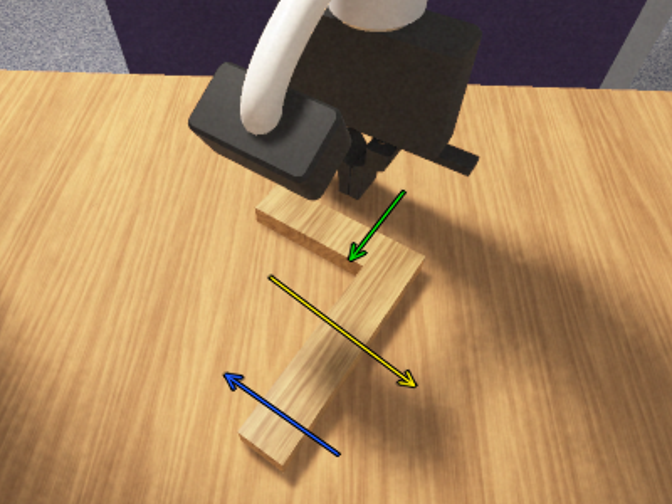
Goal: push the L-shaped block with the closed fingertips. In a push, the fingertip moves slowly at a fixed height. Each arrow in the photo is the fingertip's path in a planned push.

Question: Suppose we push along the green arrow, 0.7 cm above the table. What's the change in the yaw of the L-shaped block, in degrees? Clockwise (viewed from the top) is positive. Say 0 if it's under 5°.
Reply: 0
